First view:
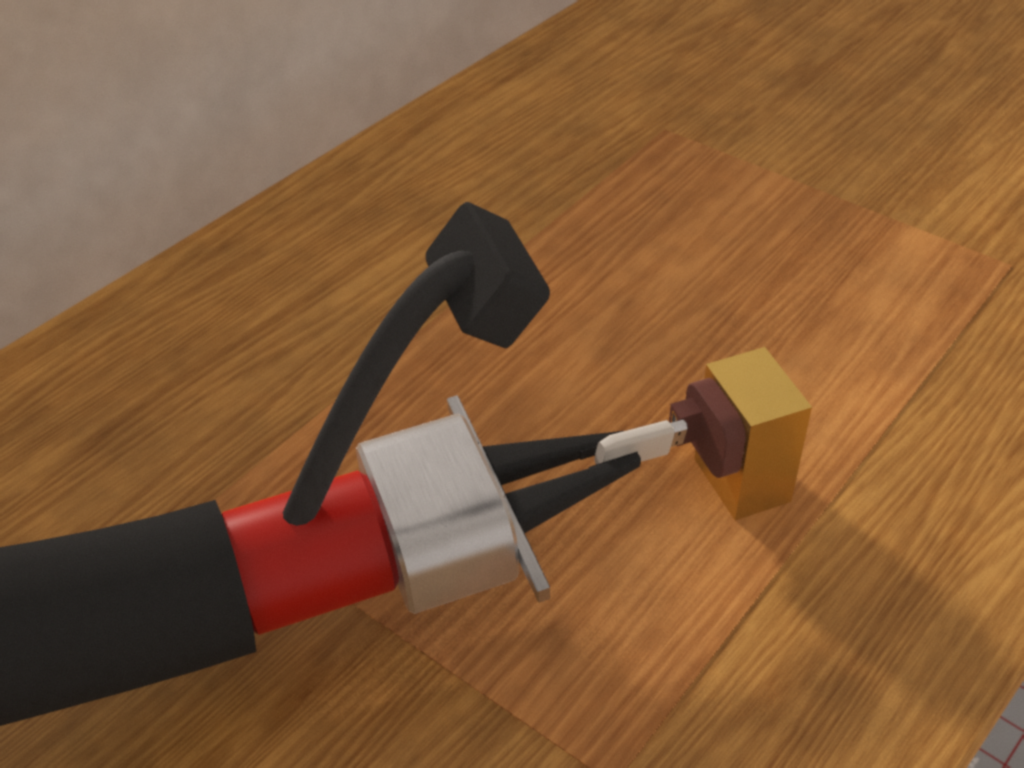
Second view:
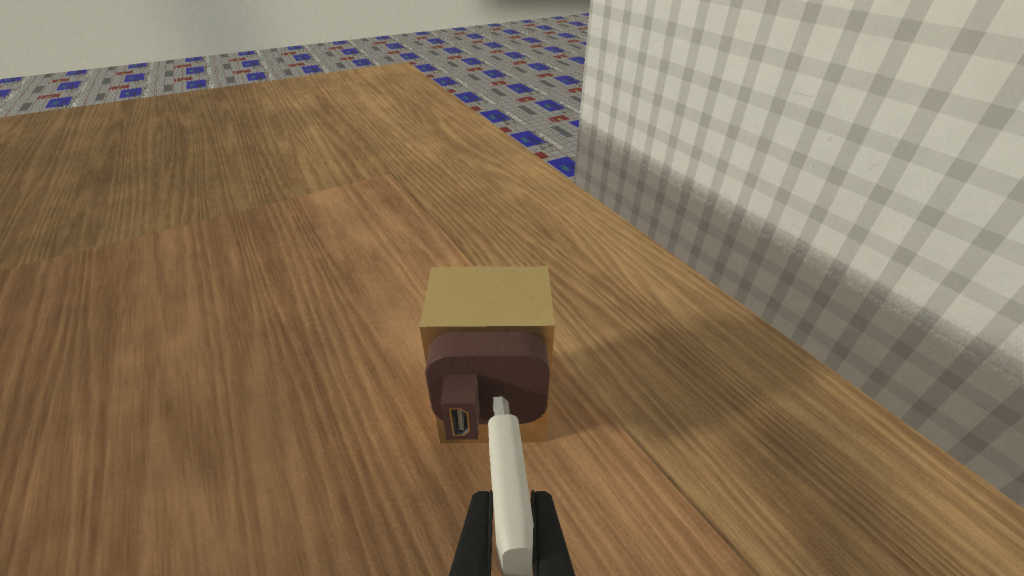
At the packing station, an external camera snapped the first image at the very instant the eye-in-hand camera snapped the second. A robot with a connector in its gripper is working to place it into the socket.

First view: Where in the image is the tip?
(682, 433)

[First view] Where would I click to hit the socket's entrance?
(674, 425)

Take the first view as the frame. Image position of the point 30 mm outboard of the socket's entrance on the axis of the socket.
(618, 442)

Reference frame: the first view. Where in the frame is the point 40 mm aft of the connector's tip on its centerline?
(611, 452)

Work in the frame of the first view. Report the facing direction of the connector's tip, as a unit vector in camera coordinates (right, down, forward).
[0.89, -0.21, 0.41]

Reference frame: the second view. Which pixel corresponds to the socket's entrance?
(460, 422)

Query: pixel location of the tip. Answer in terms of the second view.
(501, 412)

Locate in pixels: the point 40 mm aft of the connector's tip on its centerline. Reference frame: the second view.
(514, 537)

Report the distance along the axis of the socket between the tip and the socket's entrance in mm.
3 mm

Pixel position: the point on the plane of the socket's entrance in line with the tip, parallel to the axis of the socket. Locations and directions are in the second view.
(501, 405)

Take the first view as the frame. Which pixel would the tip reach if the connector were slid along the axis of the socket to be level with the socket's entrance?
(687, 431)

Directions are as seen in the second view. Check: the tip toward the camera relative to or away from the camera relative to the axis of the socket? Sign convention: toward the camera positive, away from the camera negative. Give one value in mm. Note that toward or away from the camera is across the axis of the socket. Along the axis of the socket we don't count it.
10

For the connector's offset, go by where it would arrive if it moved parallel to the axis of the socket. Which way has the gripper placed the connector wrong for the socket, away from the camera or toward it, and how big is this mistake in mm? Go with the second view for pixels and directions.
Toward the camera, 10 mm.

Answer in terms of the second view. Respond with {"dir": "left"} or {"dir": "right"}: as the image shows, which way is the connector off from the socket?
{"dir": "right"}

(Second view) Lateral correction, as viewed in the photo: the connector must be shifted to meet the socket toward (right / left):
Left

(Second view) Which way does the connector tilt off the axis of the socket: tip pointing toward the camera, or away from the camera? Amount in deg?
Away, 10°

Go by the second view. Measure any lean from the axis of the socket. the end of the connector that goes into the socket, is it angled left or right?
left

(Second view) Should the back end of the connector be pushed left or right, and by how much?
Left, 4°
